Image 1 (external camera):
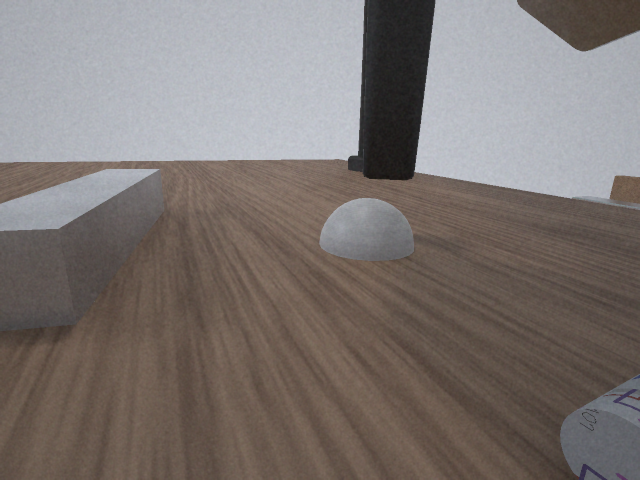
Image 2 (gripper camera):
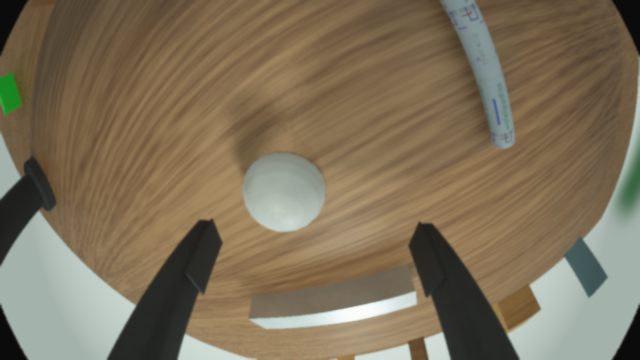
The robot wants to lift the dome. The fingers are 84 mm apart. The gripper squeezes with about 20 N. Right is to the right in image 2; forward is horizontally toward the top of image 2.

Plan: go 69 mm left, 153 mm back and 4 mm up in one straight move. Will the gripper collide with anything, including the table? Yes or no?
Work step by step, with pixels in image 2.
Path of the gripper's tip: (315, 236) to (248, 334)
Height above the table: 42 mm to 46 mm
Nothing is in the way.
Answer: No
